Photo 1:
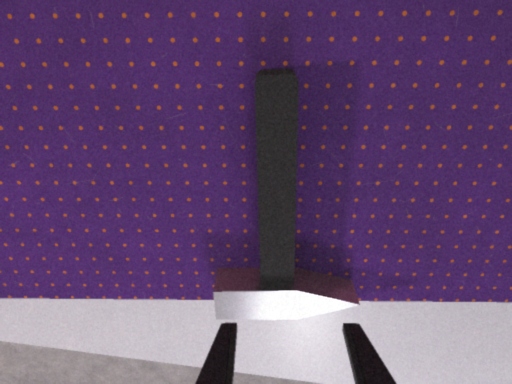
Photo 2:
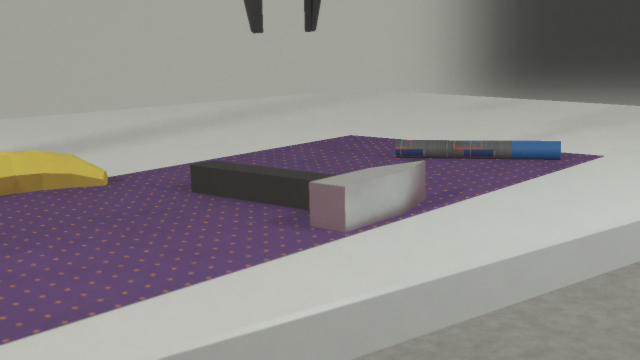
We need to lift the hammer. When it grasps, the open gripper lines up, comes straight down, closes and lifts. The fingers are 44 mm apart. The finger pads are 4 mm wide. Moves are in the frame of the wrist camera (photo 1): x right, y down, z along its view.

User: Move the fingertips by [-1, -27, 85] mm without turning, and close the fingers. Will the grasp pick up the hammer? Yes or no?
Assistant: No

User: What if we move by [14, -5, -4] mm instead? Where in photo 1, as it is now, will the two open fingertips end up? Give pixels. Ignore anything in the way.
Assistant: [269, 317] and [377, 318]

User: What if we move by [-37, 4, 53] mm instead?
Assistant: [177, 298] and [255, 298]

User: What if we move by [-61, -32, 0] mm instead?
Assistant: [92, 250] and [196, 250]
